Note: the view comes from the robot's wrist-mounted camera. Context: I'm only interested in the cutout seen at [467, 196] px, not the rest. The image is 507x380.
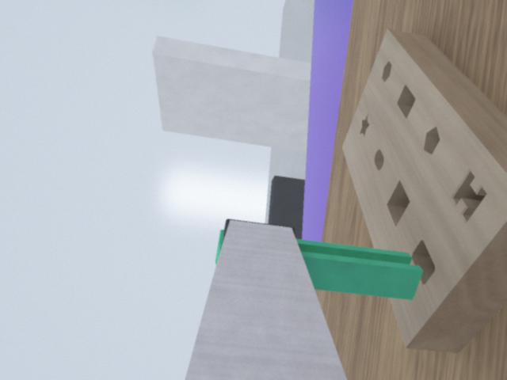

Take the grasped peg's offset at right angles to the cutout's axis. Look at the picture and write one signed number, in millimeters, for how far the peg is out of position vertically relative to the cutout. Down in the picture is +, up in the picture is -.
+26.9 mm
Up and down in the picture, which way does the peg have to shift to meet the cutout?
Up
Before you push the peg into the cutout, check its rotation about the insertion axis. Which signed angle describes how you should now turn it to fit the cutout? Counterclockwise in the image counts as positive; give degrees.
-18°
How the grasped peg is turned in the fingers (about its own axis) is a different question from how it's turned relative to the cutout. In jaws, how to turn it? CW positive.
+18°
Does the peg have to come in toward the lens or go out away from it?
in
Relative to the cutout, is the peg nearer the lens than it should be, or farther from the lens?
Farther
